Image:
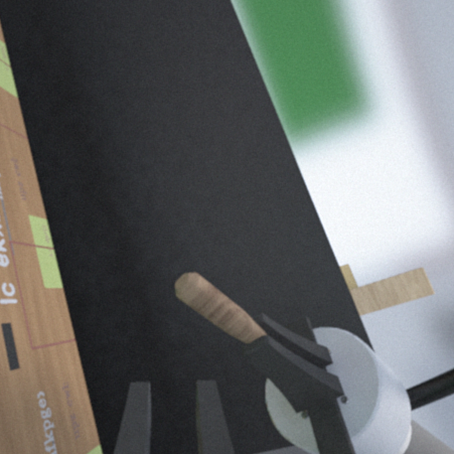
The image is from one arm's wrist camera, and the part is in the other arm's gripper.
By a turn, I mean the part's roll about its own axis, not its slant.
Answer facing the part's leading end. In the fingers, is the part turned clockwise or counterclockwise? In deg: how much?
Counterclockwise, 19 degrees

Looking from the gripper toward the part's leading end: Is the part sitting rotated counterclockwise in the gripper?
No

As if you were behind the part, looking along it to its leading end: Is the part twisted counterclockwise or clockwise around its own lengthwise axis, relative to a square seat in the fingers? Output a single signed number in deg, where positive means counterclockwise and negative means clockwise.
-19
